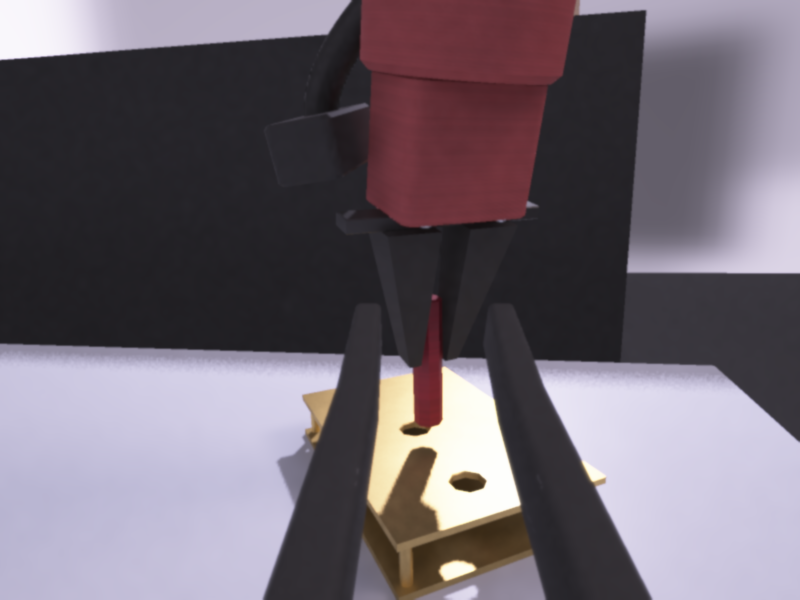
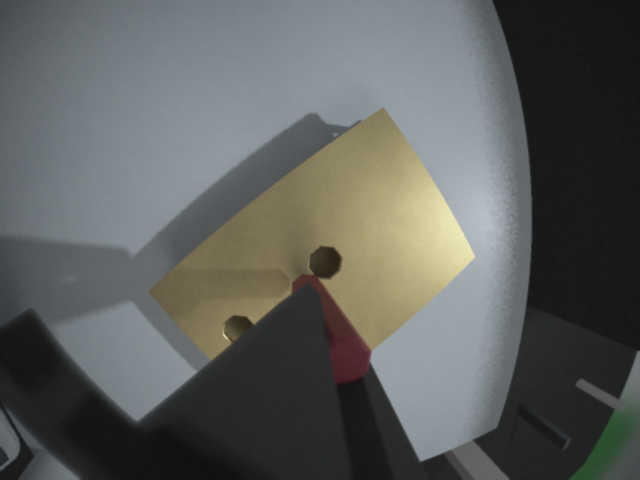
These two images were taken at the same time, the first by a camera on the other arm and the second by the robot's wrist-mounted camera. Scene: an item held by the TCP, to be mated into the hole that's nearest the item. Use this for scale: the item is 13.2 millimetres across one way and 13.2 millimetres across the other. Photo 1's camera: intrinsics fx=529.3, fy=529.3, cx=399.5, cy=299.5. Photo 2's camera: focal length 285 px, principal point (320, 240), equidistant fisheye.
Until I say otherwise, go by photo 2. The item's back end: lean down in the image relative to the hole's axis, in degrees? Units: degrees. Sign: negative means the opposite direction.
0
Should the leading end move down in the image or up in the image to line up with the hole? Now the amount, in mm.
Up, 9 mm
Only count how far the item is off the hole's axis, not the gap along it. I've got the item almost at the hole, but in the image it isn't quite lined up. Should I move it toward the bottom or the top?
top
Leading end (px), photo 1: (428, 422)
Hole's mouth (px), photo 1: (415, 428)
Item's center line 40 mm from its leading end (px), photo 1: (427, 343)
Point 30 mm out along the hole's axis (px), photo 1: (413, 373)
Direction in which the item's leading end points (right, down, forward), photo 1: [0.03, 0.97, 0.24]
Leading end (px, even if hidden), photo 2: (306, 288)
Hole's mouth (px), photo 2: (325, 262)
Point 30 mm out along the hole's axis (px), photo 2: (341, 279)
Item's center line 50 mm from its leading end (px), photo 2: (332, 340)
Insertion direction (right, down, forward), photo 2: [-0.18, -0.12, 0.98]
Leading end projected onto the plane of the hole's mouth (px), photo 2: (304, 282)
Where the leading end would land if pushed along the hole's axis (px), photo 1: (428, 439)
